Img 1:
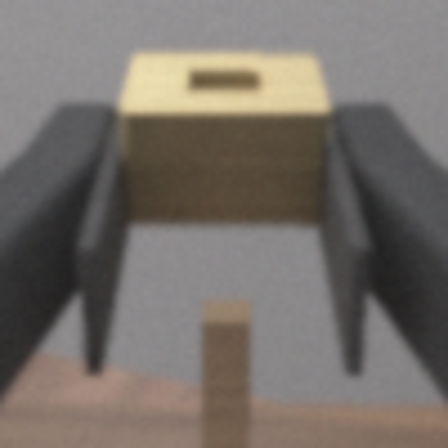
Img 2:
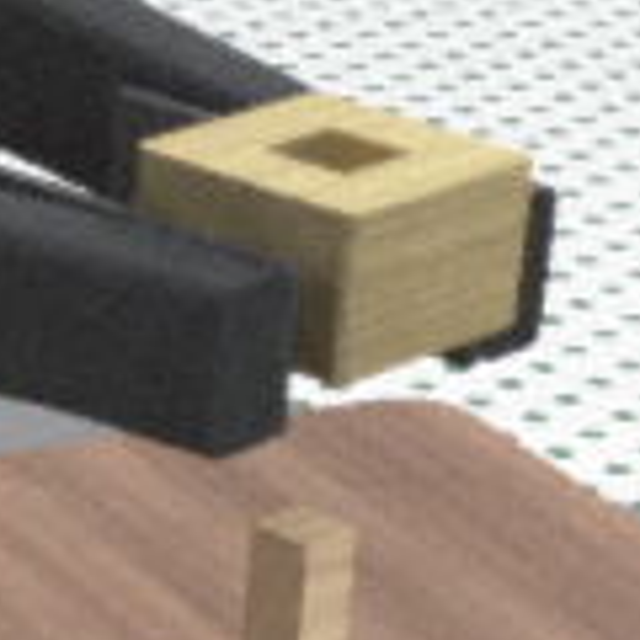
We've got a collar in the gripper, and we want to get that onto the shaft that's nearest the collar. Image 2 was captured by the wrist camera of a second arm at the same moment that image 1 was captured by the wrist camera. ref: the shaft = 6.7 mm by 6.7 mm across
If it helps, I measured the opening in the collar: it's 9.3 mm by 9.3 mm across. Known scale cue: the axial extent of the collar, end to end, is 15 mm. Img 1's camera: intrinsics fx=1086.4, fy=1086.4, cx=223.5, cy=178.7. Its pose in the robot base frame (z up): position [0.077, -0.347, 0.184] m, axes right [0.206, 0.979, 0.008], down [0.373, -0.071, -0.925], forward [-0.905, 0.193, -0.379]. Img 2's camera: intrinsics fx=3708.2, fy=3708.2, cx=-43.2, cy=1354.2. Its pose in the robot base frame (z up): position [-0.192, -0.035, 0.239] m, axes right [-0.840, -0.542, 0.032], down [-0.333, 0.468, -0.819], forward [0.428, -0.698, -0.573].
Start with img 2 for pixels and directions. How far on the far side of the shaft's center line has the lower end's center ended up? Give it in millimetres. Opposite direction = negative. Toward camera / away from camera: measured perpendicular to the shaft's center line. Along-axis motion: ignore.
0.8
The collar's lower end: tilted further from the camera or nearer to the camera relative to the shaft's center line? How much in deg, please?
0°
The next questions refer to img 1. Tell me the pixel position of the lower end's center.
(223, 188)
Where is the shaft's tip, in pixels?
(227, 311)
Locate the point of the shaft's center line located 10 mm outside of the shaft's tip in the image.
(227, 245)
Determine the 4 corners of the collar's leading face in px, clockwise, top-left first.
(137, 154), (310, 156), (325, 228), (122, 227)
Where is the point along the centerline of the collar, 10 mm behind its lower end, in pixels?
(224, 116)
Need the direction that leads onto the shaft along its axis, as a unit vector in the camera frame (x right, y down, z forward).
[-0.01, 0.93, 0.38]
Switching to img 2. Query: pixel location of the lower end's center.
(321, 319)
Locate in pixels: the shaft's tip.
(304, 524)
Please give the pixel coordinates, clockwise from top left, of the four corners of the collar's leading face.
(124, 313), (305, 253), (518, 325), (339, 391)
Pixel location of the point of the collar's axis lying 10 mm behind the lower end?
(332, 205)
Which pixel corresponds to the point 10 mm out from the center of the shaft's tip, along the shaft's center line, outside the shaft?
(313, 417)
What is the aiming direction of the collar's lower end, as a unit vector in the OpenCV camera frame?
[-0.03, 0.82, 0.58]
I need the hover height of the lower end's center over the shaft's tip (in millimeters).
18.5 mm
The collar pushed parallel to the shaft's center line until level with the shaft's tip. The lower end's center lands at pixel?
(303, 521)
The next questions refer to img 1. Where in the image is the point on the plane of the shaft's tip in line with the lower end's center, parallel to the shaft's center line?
(222, 313)
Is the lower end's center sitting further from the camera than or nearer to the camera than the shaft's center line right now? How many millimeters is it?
nearer, 0.6 mm
